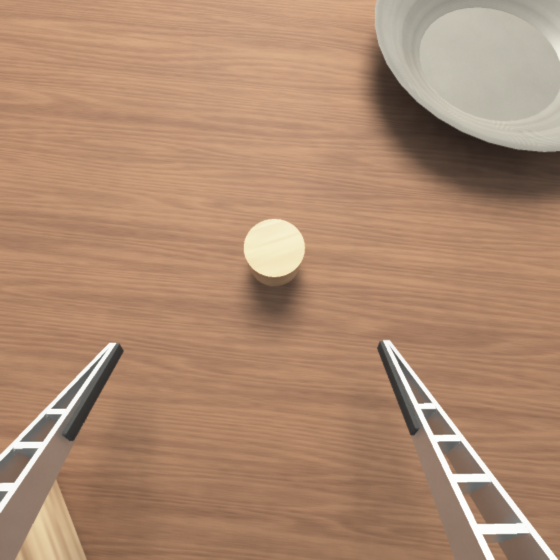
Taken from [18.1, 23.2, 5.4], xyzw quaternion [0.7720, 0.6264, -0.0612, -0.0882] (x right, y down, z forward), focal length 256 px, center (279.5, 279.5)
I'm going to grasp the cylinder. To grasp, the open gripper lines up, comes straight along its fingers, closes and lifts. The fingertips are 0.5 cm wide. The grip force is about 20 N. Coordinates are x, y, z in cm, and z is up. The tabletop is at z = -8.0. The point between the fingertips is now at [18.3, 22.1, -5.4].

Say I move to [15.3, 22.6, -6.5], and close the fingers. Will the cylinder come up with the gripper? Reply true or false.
false

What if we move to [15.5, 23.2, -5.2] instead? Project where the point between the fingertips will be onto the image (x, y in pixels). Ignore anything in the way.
[264, 274]

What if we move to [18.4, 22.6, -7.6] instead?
[266, 342]
